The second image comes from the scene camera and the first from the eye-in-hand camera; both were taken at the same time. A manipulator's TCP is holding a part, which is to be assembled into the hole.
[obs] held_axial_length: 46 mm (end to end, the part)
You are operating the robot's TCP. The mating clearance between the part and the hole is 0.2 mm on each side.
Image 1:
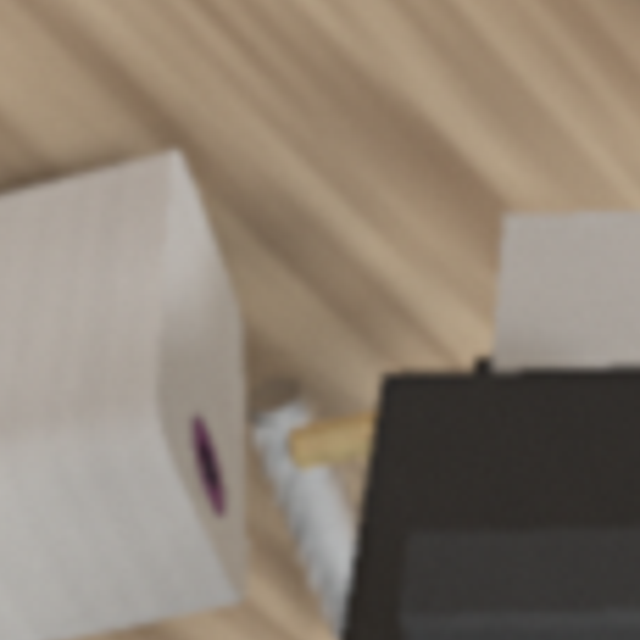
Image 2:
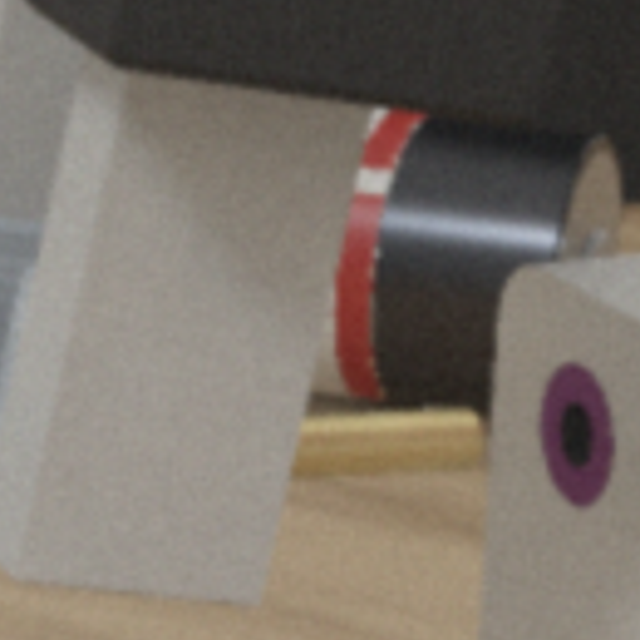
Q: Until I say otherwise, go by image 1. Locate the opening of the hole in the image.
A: (208, 465)
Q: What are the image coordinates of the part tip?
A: (290, 450)
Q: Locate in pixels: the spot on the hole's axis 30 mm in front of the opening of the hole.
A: (529, 386)
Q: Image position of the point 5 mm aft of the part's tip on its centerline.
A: (344, 439)
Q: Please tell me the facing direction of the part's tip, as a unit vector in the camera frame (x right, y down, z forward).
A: [-0.98, 0.22, -0.01]
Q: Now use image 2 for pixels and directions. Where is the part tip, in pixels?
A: (473, 439)
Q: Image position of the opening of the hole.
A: (577, 434)
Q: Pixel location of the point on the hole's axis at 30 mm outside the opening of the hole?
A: (164, 484)
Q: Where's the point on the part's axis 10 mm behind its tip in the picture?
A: (337, 446)
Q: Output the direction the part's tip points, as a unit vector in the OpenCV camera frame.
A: [0.78, 0.03, 0.62]
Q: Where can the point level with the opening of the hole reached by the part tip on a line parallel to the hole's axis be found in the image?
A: (577, 426)
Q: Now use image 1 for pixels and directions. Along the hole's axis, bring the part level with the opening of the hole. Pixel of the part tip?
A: (208, 469)
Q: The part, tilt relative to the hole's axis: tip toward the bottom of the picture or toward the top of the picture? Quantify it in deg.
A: 2 degrees up
